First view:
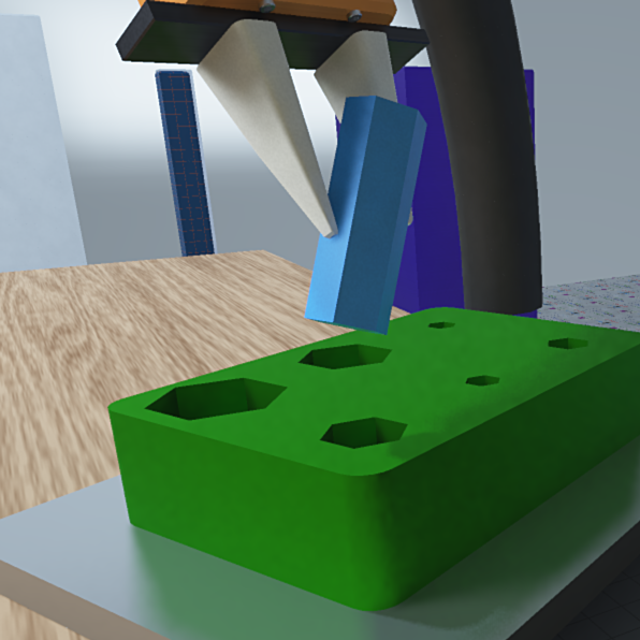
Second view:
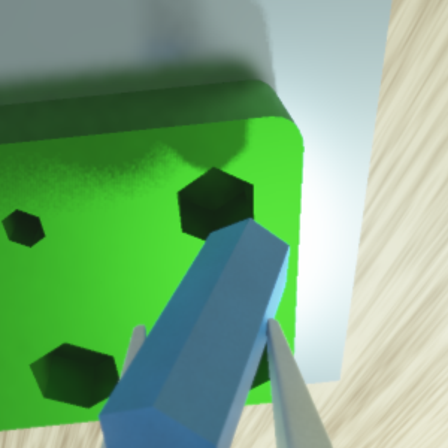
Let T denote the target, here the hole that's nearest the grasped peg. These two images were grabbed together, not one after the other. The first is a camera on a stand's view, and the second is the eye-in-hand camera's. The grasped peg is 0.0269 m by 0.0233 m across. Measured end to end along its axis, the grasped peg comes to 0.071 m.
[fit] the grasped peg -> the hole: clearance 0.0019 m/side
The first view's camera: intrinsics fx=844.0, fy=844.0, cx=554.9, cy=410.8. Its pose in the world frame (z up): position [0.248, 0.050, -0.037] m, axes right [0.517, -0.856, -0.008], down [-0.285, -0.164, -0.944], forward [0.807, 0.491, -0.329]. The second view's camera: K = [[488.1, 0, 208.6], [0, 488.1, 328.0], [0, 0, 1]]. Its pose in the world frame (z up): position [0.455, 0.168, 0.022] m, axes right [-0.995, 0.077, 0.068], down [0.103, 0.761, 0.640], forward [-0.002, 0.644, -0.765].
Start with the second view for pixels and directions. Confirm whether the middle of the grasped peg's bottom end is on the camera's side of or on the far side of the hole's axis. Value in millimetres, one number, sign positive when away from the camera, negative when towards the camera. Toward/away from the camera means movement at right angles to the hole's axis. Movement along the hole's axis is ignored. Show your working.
The second view: tip at [248, 259], hole at [216, 208]
The first view: tip at [346, 326], hole at [364, 432]
Let g be the gap along the axis, d the offset away from the second view's camera, and s the offset to the right in the second view
s ≈ 6.7 mm
In the second view it looks 15.8 mm out along the axis: 0.45 g + 0.89 d - 0.04 s = 15.8
In the first view it looks 34.4 mm out along the axis: 0.94 g + 0.21 d - 0.27 s = 34.4
Solving: g = 38.9 mm, d = -1.6 mm
Answer: -1.6

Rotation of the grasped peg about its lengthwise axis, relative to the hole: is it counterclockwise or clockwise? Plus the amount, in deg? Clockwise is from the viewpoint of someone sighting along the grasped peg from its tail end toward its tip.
Clockwise, 4°

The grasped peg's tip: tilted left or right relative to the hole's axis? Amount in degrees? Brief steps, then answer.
Tip at [248, 259]
50 mm back along its center line: [193, 377]
If it were straight, that would be at [278, 381]
The difference has a component of 82.4 px left
At about 4.56 px/mm, that's 82.4 / 4.56 = 18.1 mm
Its tail end leans asin(18.1 / 50) = 21° that way, so its tip points right
Answer: Right, 21°
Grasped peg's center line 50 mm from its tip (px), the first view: [375, 173]
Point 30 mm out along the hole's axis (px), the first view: [357, 347]
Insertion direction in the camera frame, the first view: [0.01, 0.94, 0.33]
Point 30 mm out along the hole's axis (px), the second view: [224, 252]
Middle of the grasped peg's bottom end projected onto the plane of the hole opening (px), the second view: [234, 201]
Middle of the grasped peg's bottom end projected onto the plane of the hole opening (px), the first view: [356, 439]
